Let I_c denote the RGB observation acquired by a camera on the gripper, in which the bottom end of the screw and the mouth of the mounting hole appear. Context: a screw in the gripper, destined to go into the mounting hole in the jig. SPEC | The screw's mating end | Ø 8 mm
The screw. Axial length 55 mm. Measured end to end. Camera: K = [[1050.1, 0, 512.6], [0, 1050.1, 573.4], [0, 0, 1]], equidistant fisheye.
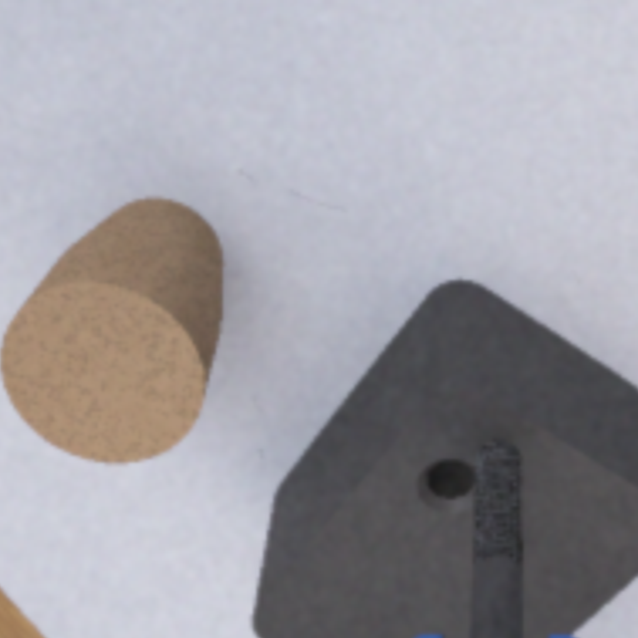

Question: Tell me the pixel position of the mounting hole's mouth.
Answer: [450, 486]
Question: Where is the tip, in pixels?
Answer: [499, 457]
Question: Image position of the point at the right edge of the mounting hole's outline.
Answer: [475, 485]
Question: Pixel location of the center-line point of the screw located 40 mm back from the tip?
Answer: [496, 627]
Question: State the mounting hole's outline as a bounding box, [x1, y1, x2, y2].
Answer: [426, 466, 475, 505]
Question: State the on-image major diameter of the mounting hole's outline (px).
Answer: 49 px
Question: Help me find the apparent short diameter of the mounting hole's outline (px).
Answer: 38 px
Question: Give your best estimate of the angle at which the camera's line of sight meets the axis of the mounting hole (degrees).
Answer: 39°
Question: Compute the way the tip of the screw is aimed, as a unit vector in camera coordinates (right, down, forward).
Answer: [0.00, -0.70, 0.71]
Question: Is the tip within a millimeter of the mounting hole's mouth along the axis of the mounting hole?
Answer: Yes
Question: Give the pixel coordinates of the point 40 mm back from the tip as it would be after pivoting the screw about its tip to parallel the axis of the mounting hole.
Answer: [510, 624]
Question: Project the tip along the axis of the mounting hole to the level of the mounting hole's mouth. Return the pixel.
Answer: [499, 456]
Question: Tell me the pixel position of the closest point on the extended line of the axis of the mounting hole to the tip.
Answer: [450, 487]
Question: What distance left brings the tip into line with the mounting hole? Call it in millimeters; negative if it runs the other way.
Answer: +8.7
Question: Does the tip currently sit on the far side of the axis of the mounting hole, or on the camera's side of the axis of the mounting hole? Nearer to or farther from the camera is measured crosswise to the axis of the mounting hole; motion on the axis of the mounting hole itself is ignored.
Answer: Camera's side
